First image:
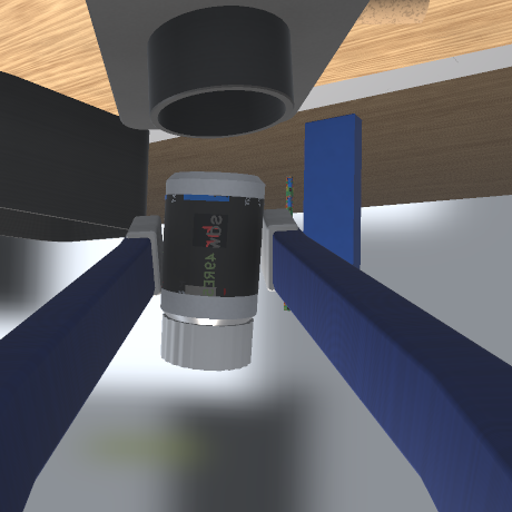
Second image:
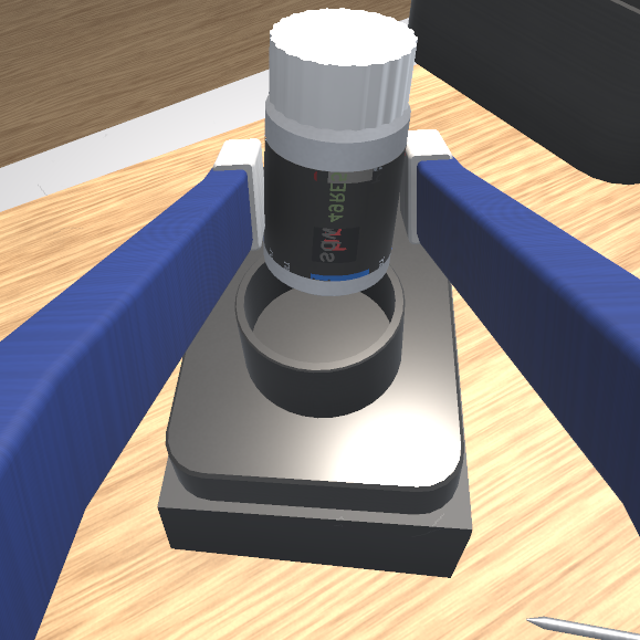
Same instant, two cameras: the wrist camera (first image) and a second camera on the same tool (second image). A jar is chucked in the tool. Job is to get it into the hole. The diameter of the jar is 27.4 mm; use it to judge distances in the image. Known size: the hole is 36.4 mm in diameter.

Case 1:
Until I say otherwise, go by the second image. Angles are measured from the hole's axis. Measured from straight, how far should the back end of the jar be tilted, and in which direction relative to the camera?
9°, toward the camera
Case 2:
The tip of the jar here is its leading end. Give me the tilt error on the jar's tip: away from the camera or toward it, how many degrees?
Toward the camera, 9°
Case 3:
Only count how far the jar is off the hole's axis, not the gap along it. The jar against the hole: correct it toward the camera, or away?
away
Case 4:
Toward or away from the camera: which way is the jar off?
Toward the camera
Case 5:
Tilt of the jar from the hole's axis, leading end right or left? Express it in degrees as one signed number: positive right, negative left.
-6
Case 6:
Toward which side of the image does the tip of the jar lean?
Left
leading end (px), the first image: (215, 175)
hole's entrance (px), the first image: (221, 116)
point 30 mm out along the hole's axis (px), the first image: (225, 220)
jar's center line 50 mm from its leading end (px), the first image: (205, 351)
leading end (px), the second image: (325, 260)
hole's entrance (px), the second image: (318, 298)
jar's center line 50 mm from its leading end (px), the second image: (342, 44)
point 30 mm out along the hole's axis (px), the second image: (312, 210)
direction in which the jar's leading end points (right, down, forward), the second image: [-0.01, 0.80, 0.59]
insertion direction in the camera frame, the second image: [0.09, 0.70, 0.71]
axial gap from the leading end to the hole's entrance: 18 mm
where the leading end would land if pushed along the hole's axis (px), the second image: (328, 309)
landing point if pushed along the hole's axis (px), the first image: (212, 112)
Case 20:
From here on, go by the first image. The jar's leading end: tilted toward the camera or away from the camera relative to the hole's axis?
toward
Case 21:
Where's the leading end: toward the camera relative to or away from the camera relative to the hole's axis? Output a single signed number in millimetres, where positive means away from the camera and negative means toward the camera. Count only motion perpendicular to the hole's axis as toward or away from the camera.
-4
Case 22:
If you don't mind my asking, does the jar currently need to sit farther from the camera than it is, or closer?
farther
